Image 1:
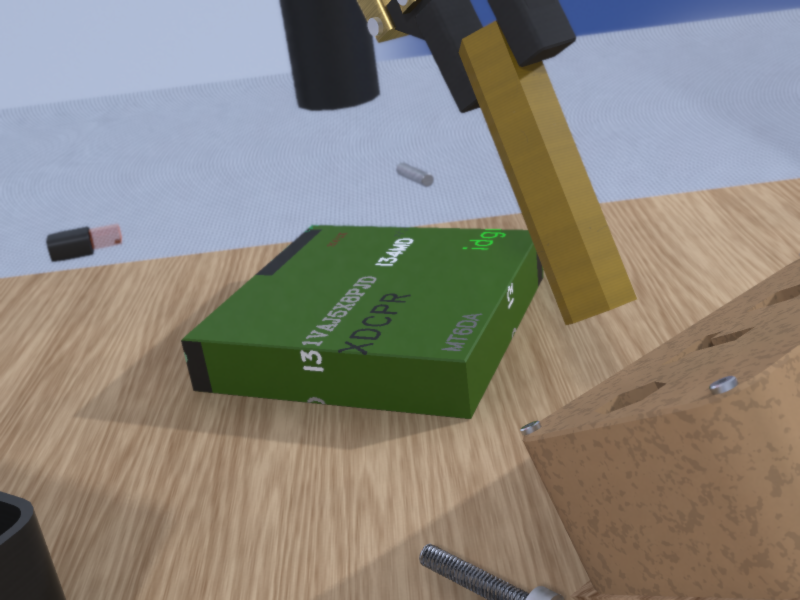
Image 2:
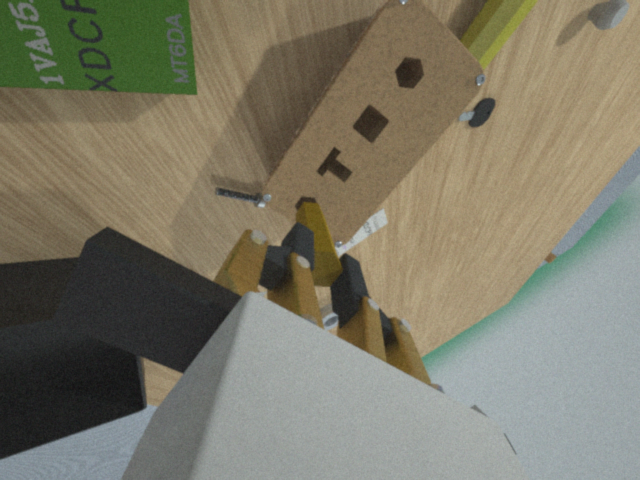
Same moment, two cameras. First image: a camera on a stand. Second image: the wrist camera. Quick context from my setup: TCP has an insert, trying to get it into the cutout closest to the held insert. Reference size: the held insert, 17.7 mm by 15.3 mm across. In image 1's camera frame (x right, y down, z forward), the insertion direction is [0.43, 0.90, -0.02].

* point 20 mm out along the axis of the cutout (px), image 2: (306, 219)
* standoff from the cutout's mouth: 19.7 mm
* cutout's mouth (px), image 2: (307, 207)
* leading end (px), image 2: (309, 214)
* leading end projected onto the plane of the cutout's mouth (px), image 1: (639, 391)
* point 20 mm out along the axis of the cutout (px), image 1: (590, 317)
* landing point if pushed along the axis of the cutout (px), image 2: (310, 203)
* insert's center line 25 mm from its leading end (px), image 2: (312, 229)
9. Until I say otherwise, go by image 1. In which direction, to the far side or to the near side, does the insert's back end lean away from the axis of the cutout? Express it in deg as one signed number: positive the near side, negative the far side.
-3
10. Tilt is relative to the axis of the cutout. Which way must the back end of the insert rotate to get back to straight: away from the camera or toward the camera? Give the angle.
Toward the camera, 3°
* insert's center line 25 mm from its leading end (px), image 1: (560, 210)
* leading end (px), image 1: (600, 312)
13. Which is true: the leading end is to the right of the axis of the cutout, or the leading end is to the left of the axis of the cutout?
right
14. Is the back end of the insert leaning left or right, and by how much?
Right, 4°
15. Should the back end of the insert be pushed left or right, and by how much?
Left, 4°
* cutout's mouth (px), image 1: (629, 397)
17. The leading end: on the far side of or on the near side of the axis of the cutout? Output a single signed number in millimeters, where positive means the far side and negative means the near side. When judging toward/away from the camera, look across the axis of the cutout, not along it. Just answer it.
2.5
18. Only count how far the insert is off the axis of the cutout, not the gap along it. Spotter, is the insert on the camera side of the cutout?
No
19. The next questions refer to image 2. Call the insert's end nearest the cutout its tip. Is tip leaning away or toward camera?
away
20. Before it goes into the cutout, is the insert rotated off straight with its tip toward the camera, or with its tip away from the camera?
It's rotated with its tip away from the camera.
